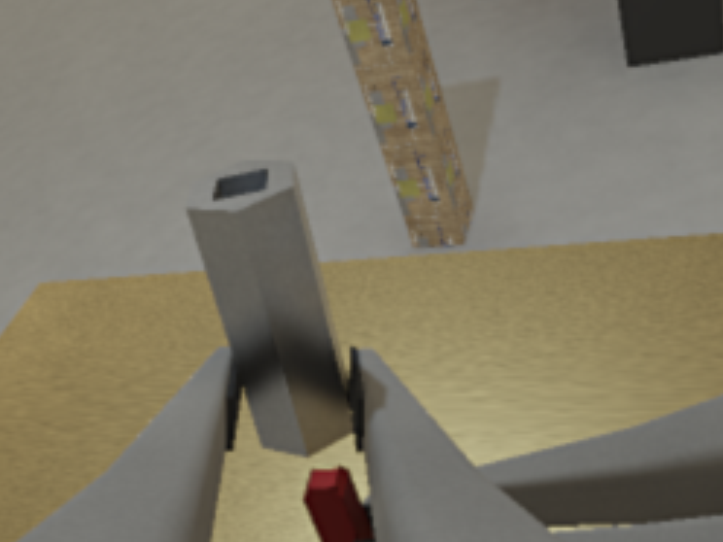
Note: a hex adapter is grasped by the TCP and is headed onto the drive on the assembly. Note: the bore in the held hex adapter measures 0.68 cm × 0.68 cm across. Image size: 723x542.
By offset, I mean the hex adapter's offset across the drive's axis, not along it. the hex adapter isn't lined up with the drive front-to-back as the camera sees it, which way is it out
forward, toward the camera
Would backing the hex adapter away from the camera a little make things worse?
No
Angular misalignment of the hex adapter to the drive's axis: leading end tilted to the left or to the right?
left
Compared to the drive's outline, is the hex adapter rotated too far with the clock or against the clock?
against
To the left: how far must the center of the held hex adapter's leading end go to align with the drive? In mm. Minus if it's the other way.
0.9
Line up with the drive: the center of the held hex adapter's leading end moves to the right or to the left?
left
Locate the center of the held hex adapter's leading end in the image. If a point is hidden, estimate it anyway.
(308, 424)
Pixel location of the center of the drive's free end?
(323, 478)
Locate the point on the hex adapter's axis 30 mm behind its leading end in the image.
(256, 239)
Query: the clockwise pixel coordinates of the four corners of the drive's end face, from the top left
(310, 466), (343, 464), (337, 490), (303, 492)
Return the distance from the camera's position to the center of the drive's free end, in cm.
14.4 cm
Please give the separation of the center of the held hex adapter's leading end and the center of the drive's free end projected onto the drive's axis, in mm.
11.1 mm
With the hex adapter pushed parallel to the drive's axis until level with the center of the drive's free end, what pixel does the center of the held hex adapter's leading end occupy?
(330, 480)
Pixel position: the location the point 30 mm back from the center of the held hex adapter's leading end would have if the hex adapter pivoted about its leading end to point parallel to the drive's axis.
(238, 247)
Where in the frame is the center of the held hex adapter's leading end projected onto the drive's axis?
(301, 422)
